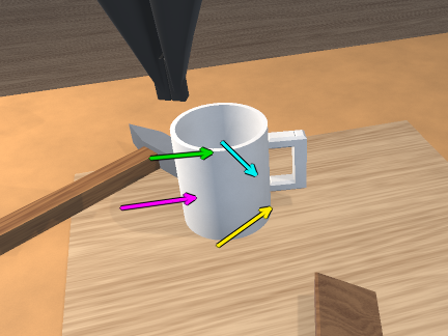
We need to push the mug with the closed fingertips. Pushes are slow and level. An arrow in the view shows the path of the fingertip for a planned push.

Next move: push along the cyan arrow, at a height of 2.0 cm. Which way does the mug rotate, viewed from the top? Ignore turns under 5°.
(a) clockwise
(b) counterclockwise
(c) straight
a
